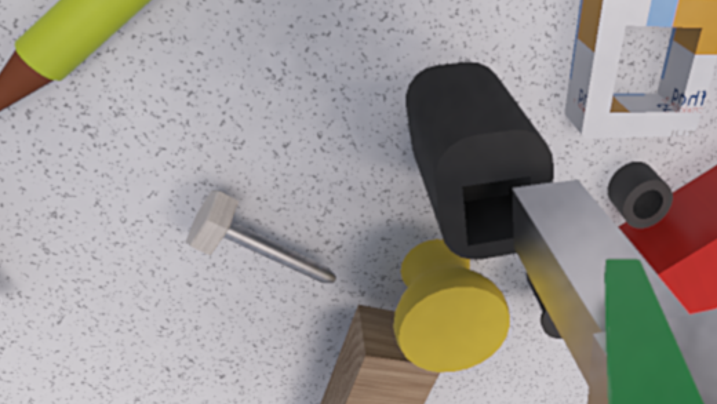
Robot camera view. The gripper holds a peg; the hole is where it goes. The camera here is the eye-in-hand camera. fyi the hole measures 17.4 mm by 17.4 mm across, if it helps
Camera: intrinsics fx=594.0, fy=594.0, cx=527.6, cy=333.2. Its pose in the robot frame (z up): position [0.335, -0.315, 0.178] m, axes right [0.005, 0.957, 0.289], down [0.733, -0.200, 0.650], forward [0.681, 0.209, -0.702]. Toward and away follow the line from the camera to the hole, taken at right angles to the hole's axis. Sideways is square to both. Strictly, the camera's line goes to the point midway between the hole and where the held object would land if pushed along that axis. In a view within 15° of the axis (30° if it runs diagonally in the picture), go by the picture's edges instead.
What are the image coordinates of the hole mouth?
(498, 212)
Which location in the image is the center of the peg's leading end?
(545, 214)
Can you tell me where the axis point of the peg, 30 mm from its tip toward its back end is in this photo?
(593, 286)
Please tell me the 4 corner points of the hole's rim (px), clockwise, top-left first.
(462, 186), (530, 176), (530, 235), (467, 246)
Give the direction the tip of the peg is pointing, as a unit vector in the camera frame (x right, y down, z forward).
[-0.29, -0.62, 0.73]
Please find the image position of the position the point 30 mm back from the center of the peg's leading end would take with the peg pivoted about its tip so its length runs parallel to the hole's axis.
(592, 292)
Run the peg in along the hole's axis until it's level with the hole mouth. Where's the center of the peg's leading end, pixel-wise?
(526, 183)
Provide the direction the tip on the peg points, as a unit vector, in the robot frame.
[0.04, 0.00, -1.00]
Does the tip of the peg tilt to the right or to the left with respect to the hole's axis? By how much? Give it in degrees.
left, 1°
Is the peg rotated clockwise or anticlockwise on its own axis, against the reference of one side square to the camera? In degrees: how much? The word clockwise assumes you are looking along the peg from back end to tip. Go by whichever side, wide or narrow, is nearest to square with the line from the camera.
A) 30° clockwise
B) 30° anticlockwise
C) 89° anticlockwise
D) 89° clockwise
A
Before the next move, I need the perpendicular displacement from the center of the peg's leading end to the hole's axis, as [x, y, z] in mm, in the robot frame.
[7.0, -7.5, 0.0]
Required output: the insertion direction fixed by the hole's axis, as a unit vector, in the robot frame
[0.00, 0.00, -1.00]
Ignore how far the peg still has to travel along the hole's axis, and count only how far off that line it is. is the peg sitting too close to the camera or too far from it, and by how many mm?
too close to the camera, 3.3 mm
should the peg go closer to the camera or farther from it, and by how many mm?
farther from the camera, 3.3 mm
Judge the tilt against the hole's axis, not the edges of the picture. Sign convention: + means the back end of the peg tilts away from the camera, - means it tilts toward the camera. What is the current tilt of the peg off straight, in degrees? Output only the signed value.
-2
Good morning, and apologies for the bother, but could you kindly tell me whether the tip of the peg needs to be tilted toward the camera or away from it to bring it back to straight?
Toward
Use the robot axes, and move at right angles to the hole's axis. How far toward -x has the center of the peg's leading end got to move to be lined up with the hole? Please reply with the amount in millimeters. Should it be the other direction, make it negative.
-7.0
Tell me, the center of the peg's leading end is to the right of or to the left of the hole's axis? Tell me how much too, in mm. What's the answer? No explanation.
right, 9.7 mm
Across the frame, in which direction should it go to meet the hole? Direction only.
left
